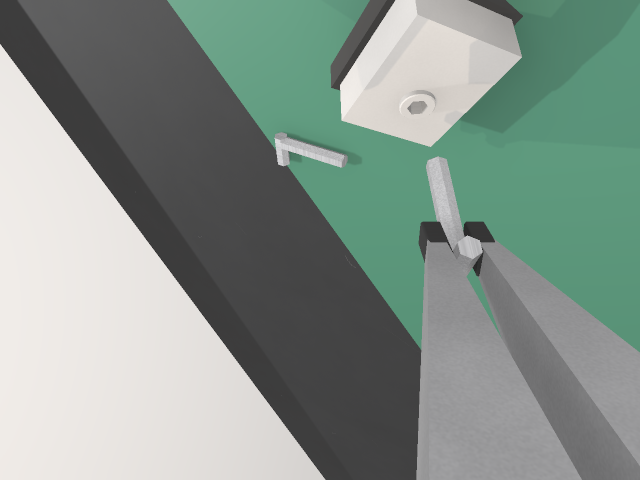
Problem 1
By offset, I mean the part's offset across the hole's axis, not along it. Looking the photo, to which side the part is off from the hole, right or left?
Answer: Right
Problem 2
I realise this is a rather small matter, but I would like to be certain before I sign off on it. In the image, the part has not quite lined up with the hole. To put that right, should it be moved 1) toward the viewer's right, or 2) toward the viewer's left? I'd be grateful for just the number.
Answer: 2
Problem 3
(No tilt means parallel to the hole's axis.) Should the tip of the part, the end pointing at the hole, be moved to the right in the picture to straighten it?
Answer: Yes
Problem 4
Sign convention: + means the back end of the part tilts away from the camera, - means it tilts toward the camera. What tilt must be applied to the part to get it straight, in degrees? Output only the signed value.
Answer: -2
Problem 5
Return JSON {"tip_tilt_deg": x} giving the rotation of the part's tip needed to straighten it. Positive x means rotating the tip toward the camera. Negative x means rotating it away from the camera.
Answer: {"tip_tilt_deg": -2}
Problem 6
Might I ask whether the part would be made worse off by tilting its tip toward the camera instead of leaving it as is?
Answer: Yes
